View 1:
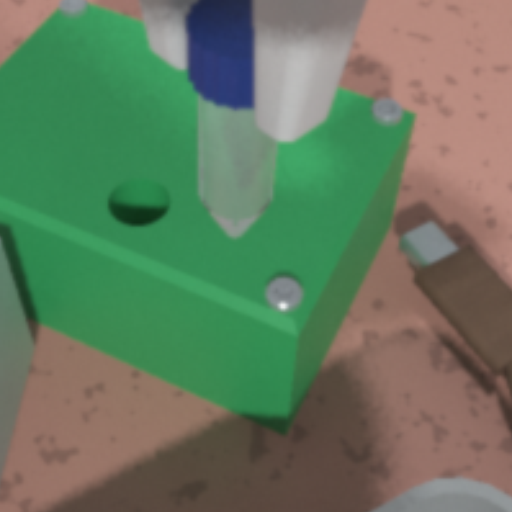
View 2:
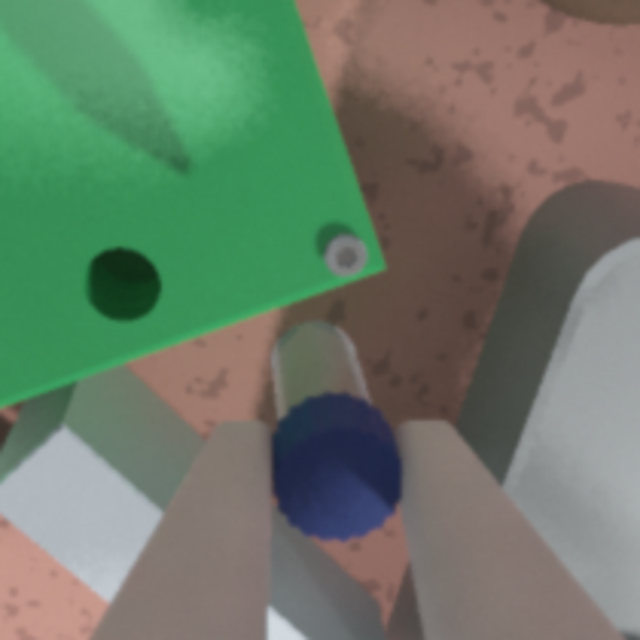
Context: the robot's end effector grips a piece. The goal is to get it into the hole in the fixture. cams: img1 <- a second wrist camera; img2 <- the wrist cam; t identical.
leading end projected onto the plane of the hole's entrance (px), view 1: [233, 293]
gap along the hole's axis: 19 mm
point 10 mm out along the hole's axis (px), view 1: [135, 168]
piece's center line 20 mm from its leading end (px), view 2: [319, 389]
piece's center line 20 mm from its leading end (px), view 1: [237, 152]
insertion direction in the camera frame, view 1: [-0.01, 0.63, 0.78]
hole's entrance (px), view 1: [139, 201]
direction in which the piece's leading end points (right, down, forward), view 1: [-0.02, 0.60, 0.80]
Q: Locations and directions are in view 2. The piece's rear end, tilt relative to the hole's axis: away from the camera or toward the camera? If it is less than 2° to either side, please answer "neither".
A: neither
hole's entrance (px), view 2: [122, 285]
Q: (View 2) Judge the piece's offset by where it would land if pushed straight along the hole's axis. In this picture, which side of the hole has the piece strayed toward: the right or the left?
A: It has strayed toward the right.
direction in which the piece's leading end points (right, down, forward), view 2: [-0.06, -0.45, 0.89]
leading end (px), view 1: [234, 230]
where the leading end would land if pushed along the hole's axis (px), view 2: [302, 291]
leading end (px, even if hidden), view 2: [307, 332]
